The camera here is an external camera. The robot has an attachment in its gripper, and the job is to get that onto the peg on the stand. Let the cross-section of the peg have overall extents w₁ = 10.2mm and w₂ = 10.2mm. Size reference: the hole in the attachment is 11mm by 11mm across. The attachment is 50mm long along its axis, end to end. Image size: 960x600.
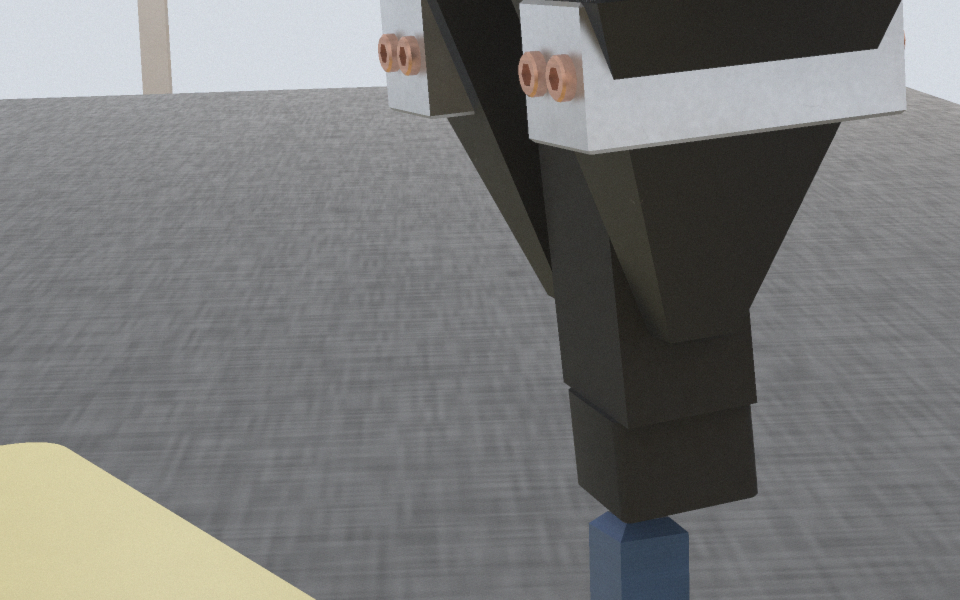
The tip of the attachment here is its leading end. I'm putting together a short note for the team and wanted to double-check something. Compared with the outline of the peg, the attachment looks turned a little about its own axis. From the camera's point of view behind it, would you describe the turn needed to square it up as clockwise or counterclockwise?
Counterclockwise
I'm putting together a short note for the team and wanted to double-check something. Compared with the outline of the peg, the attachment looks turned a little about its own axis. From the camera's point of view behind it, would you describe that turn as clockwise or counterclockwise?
Clockwise
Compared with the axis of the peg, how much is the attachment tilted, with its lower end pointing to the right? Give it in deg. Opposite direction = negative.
4.4
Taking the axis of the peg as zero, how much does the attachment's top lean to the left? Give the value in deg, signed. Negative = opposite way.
4.4
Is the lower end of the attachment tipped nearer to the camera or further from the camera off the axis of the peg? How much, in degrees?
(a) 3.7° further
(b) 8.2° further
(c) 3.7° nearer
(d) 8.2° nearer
a
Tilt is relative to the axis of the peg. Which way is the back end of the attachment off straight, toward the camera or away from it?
Toward the camera, by 3.7°.
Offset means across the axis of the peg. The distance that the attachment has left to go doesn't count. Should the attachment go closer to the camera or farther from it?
Closer
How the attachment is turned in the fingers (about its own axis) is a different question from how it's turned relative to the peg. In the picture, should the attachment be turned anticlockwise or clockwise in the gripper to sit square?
anticlockwise
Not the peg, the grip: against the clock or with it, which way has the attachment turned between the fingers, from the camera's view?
with
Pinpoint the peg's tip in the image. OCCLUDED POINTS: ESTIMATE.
(637, 514)
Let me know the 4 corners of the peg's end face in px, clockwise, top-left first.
(607, 511), (648, 505), (669, 516), (627, 523)
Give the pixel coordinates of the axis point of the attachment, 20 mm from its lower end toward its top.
(653, 349)
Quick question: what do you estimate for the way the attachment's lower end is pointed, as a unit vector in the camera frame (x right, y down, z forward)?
[0.11, 0.97, 0.24]
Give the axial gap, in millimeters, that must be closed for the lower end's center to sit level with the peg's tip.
3 mm
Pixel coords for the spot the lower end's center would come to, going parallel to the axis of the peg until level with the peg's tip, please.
(666, 509)
